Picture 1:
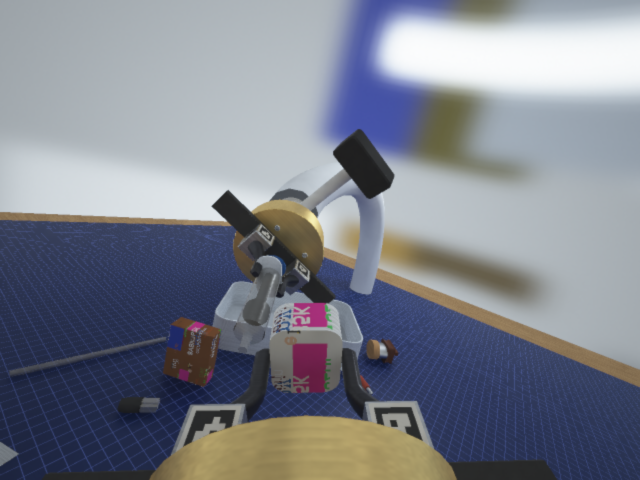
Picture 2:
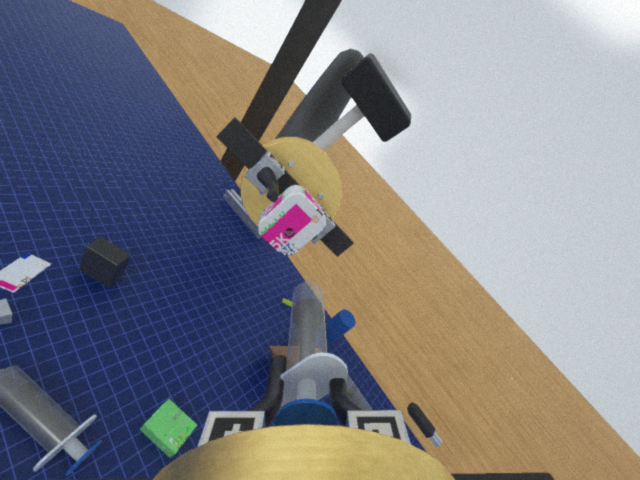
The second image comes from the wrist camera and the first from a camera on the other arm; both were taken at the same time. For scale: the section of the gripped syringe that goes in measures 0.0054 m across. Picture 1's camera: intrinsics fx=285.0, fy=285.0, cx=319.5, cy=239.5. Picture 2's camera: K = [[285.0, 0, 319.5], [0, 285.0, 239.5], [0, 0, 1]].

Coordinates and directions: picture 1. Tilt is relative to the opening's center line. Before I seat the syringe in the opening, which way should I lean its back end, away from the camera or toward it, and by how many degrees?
Toward the camera, by 2 degrees.
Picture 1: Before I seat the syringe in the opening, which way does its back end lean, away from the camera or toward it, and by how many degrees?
Away from the camera, by 2 degrees.
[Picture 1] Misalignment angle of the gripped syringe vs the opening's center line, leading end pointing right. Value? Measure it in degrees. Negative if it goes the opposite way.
-4
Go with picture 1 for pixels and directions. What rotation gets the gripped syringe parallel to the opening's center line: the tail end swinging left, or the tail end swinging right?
Left
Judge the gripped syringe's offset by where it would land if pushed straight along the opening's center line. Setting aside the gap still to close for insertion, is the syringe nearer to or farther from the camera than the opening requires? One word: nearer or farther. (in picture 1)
farther
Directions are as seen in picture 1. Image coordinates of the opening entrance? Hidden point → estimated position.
(301, 339)
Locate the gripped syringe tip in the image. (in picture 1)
(242, 350)
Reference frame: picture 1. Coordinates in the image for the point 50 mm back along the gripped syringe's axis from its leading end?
(262, 294)
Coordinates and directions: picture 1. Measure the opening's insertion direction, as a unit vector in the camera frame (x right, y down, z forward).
[0.04, 0.44, -0.90]
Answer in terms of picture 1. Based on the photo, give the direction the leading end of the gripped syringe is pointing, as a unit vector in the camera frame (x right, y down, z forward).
[-0.02, 0.39, -0.92]
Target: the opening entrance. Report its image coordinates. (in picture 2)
(289, 232)
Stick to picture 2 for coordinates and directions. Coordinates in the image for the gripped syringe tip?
(308, 281)
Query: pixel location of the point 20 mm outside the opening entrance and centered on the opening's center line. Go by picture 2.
(289, 248)
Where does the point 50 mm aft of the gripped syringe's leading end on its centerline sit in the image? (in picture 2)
(307, 341)
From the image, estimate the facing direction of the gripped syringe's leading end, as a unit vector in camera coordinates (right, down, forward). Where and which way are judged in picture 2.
[-0.03, -0.42, 0.91]
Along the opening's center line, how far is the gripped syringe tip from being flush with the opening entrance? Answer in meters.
0.006 m
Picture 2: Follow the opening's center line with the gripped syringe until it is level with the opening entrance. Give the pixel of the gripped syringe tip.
(307, 276)
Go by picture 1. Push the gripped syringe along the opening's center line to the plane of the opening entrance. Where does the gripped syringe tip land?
(240, 359)
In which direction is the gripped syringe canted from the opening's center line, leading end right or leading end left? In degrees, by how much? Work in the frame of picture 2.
Right, 4°
